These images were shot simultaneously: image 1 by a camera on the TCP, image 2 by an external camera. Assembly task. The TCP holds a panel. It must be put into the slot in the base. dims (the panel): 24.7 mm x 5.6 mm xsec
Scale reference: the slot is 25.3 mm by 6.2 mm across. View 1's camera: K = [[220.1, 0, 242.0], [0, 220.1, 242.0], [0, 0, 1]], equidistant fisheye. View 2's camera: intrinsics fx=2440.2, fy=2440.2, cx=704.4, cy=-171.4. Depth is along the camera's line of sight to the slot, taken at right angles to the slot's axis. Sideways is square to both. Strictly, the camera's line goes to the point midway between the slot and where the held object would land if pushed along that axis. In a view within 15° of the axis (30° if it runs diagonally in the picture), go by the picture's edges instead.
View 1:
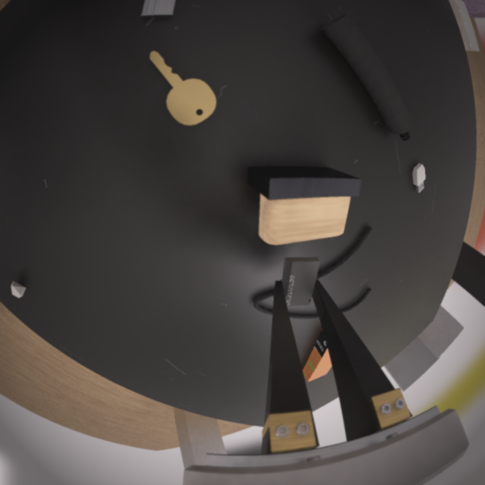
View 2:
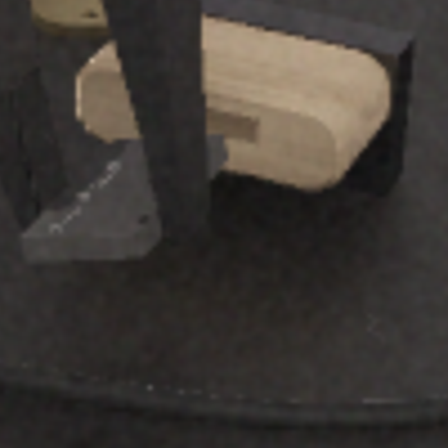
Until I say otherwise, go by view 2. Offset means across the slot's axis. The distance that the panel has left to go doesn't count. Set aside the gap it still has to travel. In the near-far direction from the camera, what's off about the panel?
It's too near the camera.
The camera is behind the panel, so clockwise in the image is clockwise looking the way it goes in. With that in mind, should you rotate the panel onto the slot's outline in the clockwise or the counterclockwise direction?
Rotate it in the clockwise direction.
